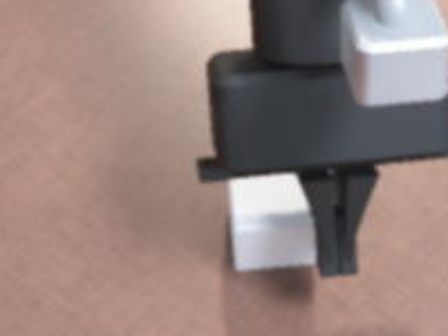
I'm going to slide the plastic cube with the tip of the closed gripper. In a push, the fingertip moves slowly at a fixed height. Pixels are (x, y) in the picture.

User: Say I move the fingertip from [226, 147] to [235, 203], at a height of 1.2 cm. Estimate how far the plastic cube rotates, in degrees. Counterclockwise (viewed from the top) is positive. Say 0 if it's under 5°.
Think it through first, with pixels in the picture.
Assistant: In the picture, it goes mostly down.
The center of mass is at [271, 213]. Projected to the push's height, it's at [271, 219].
The push's line passes left of the center of mass.
Pushing down, left of the center of mass, turns it counterclockwise.
Answer: 16
